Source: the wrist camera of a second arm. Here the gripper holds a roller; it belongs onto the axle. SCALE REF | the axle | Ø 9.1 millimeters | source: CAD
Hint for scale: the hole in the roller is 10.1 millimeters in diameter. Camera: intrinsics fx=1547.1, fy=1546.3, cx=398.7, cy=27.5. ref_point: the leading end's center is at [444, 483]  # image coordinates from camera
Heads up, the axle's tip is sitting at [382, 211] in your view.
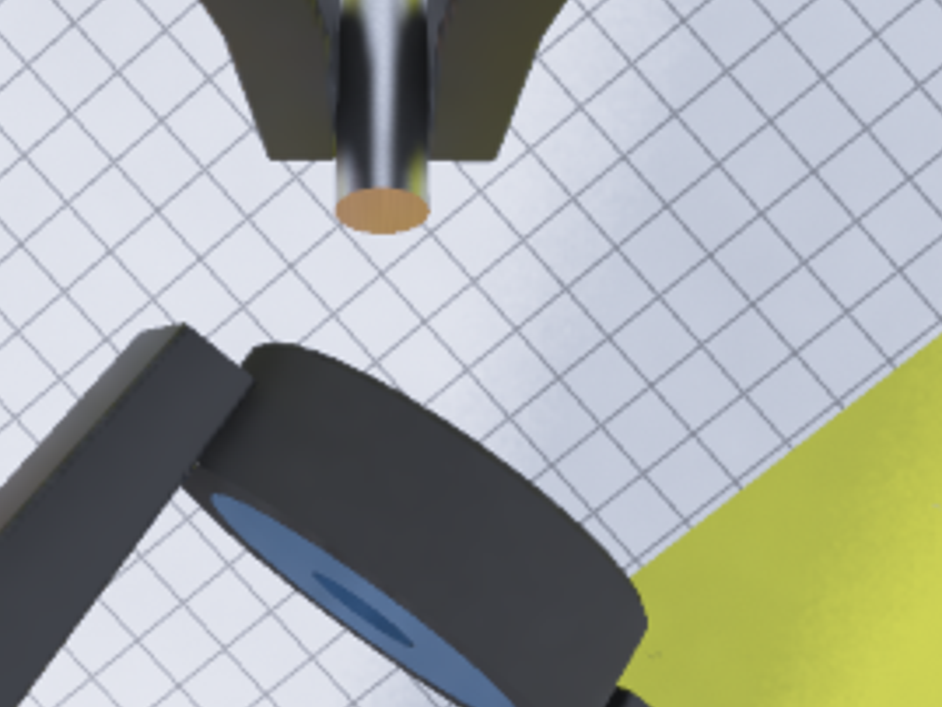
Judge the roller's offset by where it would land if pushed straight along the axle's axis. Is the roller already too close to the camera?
Yes
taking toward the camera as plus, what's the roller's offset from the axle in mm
+2.2 mm
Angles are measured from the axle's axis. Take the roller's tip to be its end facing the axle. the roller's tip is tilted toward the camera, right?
yes
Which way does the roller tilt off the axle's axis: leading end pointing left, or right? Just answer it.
Right
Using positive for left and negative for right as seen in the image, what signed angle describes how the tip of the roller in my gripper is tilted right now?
-34°
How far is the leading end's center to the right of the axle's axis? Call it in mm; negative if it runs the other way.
5.4
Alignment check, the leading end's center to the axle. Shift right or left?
Left
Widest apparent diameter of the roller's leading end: 481 px
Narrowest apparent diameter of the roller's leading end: 100 px
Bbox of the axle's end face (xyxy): [334, 188, 429, 234]
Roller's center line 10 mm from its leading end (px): [376, 587]
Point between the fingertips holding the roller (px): [410, 532]
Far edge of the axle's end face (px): [383, 234]
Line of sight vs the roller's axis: 78°
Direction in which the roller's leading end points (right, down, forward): [0.56, -0.72, 0.41]
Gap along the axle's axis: 27.1 mm
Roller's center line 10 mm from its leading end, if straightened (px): [446, 606]
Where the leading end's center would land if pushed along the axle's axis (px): [438, 199]
